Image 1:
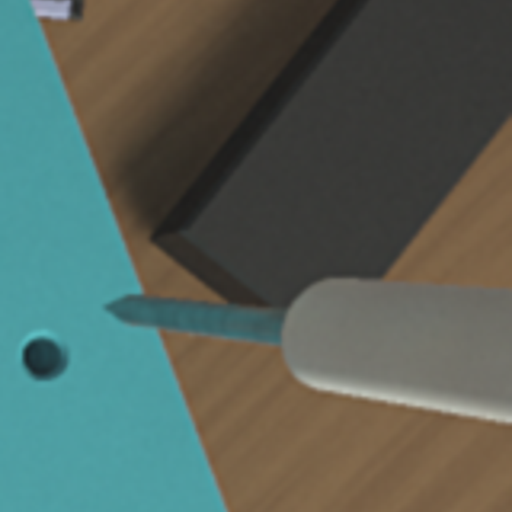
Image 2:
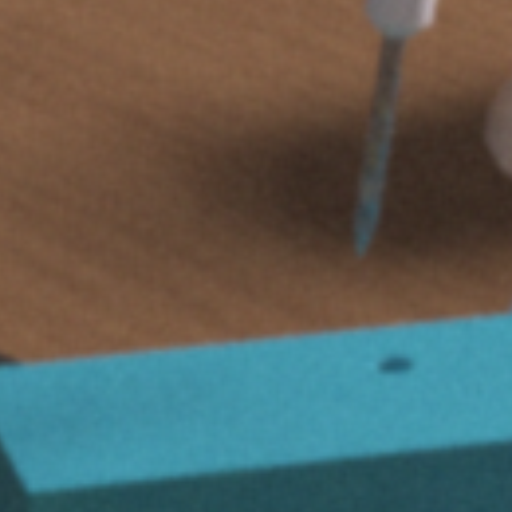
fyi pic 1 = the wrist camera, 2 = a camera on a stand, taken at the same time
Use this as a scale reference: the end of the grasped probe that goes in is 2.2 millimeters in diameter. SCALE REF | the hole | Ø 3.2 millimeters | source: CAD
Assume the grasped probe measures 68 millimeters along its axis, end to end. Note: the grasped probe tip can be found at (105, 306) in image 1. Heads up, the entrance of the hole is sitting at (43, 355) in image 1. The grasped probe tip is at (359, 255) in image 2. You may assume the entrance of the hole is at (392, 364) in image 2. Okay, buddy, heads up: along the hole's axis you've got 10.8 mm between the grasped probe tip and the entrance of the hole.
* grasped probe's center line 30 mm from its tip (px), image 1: (429, 345)
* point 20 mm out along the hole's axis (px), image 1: (167, 340)
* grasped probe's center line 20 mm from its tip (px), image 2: (392, 50)
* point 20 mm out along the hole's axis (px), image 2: (390, 165)
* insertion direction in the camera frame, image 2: [-0.02, 0.91, 0.42]
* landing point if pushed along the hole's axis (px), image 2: (360, 362)
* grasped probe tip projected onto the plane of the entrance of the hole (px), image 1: (45, 318)
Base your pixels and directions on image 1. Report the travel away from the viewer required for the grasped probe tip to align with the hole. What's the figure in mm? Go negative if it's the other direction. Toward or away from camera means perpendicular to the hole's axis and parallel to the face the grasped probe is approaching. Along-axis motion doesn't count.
-0.6
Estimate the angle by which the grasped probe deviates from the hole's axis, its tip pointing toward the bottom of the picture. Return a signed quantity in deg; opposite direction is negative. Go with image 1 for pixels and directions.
-9.5
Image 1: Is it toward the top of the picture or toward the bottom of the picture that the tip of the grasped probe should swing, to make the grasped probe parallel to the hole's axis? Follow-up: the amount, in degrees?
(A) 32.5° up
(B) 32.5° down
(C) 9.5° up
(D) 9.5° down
D
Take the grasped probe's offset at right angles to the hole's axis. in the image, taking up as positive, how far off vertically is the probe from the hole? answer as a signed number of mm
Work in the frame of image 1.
+2.9 mm
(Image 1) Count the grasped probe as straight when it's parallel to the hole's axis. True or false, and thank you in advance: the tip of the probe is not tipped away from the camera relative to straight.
True
